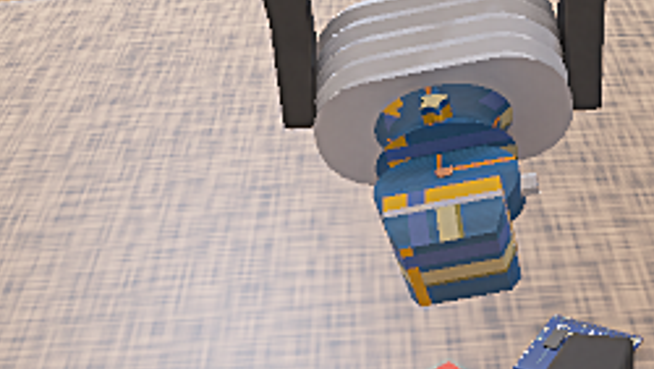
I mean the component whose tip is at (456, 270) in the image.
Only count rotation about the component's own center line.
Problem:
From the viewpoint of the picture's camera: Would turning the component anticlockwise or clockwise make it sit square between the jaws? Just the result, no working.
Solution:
clockwise

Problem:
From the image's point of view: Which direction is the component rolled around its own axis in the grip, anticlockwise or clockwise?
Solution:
anticlockwise

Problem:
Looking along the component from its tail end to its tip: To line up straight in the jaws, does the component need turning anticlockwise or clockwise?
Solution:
anticlockwise
